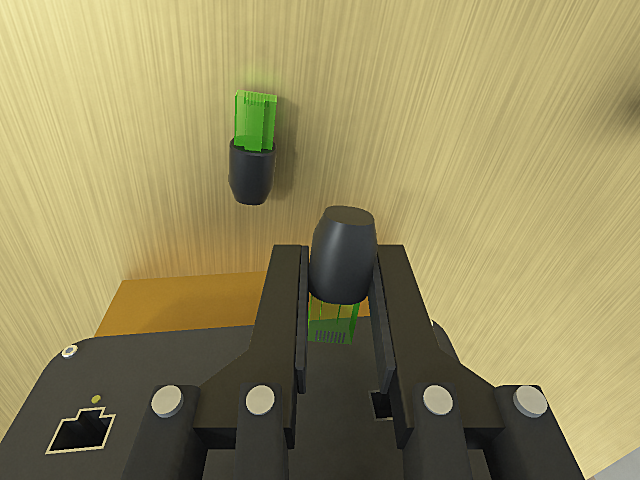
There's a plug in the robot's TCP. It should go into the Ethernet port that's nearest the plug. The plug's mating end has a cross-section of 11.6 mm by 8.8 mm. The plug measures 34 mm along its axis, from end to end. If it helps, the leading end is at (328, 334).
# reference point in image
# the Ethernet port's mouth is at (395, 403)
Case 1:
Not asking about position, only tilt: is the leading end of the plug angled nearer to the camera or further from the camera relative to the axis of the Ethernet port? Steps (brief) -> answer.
Leading end at (328, 334)
30 mm back along its center line: (346, 232)
If it were straight, that would be at (330, 246)
The difference has a component of 18.7 px further from the camera
At about 2.82 px/mm, that's 18.7 / 2.82 = 6.6 mm
Its rear end leans asin(6.6 / 30) = 13° that way, so its leading end points nearer to the camera
So: nearer
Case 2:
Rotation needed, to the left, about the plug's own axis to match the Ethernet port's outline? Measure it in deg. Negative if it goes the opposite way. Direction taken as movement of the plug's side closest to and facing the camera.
-5
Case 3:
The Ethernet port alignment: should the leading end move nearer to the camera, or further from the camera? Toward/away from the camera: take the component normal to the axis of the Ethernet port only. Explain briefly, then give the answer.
Leading end at (328, 334), Ethernet port at (395, 403)
Gap along the axis ≈ 12.1 mm
Pushed straight in, it lands at (327, 360)
Its miss has a component of 28.9 px further from the camera
Scale that way ≈ 3.38 px/mm
Offset = 28.9 / 3.38 = 8.6 mm
So: nearer
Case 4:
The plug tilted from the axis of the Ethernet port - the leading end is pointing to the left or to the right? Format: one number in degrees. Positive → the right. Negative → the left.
-5
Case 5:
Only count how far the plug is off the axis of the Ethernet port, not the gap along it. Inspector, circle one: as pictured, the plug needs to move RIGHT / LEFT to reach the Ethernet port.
Right
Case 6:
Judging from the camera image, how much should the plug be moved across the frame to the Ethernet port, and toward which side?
19.5 mm toward the right
